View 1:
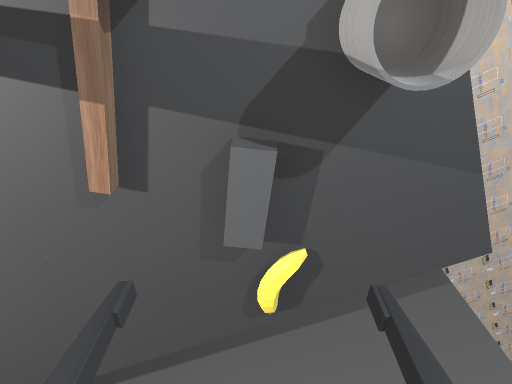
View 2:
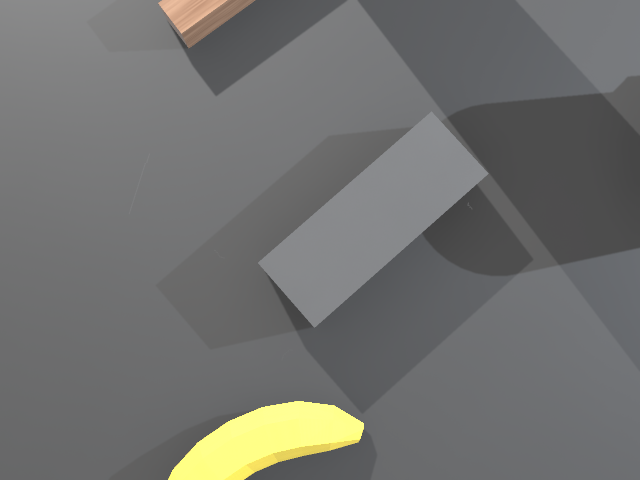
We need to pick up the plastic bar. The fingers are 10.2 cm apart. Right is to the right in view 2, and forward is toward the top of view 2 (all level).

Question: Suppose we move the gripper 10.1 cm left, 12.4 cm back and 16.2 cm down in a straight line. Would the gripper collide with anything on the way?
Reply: No.
